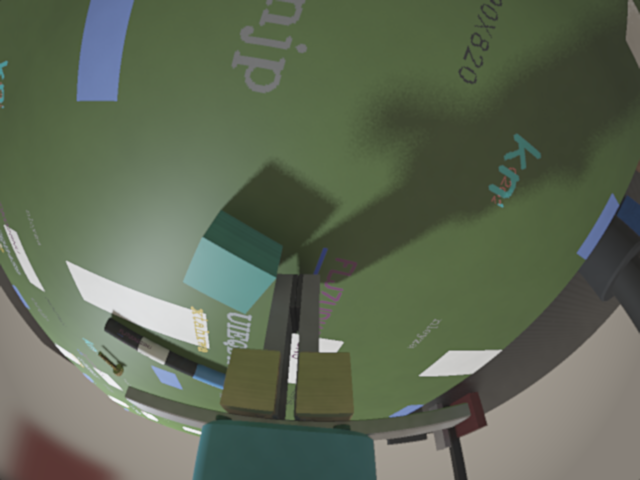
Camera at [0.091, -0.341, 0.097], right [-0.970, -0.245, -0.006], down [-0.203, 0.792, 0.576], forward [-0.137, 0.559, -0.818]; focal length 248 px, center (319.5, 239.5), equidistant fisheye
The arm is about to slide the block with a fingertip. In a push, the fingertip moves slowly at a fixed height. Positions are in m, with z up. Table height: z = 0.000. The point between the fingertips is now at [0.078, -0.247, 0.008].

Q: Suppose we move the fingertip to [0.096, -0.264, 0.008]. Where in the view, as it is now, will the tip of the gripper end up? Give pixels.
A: [268, 258]

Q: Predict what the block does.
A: It slides, and turns counterclockwise by about 35° (seen from above).
